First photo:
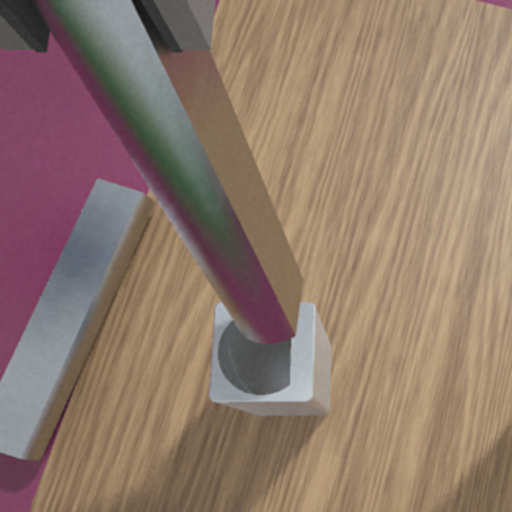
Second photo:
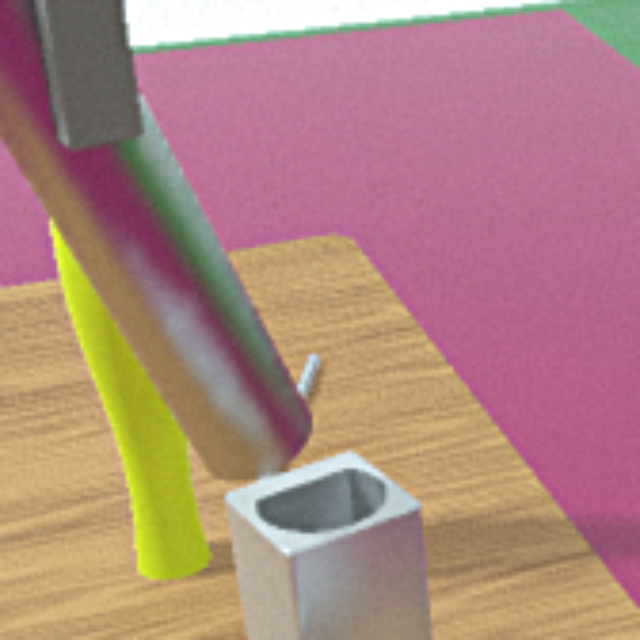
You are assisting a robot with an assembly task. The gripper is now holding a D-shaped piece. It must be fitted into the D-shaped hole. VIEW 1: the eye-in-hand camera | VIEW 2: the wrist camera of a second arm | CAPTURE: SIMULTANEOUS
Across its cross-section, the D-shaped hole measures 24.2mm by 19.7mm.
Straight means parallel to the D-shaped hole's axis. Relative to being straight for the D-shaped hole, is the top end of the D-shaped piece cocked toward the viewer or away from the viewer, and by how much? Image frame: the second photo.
Toward the viewer, 17°

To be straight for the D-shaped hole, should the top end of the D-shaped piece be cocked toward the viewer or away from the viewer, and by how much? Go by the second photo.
Away from the viewer, 17°

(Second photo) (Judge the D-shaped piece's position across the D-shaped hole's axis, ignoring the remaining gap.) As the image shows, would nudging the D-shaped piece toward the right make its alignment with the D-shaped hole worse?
No

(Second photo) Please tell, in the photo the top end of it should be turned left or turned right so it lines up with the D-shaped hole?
right

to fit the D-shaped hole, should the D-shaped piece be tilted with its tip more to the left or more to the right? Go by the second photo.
left

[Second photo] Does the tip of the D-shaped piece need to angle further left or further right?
Further left
